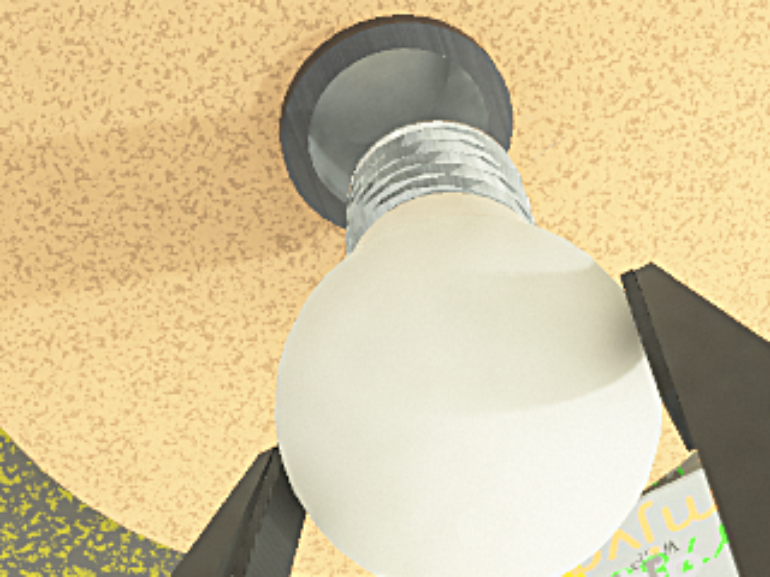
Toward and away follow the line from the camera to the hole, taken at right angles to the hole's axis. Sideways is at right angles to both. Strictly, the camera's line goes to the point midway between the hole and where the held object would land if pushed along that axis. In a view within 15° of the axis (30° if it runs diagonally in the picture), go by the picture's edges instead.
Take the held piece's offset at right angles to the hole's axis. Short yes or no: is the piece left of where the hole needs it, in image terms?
No

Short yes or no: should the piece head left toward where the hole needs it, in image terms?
Yes

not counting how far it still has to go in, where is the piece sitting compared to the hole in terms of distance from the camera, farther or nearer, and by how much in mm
farther, 6.1 mm

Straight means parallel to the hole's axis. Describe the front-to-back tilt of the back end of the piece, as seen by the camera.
Leaning toward the camera

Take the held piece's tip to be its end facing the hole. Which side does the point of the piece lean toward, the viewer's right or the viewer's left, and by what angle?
The viewer's right, 6.6°

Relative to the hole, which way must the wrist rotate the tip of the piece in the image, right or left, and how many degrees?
Left, 6.6 degrees

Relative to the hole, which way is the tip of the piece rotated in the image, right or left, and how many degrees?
Right, 6.6 degrees
